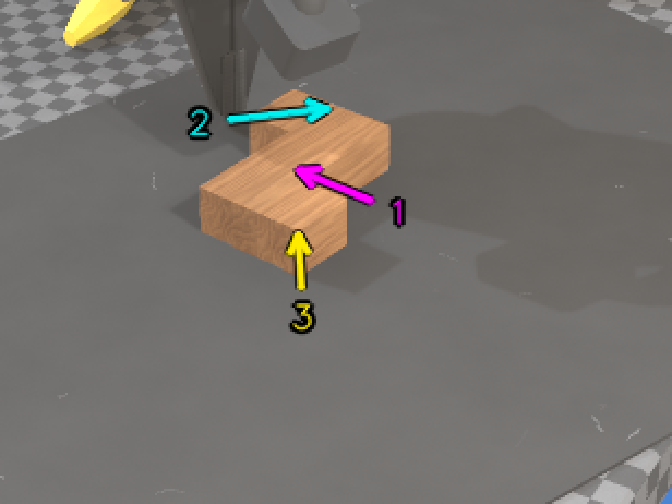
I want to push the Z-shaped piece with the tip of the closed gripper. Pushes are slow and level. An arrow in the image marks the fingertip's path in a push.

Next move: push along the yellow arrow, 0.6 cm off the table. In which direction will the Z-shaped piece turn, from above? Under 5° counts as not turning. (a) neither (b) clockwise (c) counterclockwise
a
